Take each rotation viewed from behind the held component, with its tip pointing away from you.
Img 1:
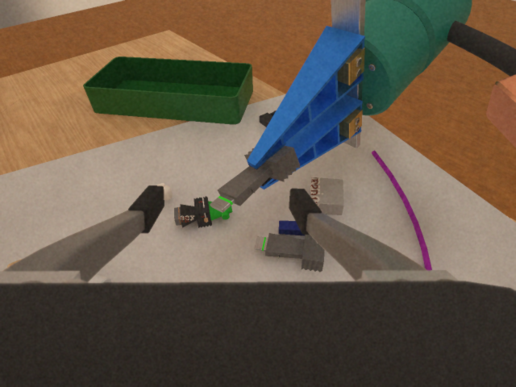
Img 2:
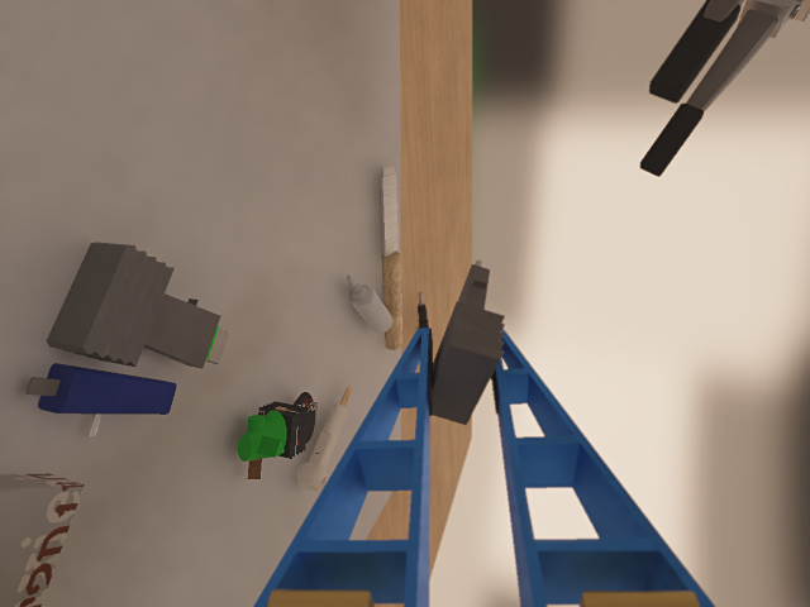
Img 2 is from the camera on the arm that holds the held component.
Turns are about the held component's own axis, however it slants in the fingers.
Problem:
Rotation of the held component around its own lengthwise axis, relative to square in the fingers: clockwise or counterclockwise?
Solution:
clockwise
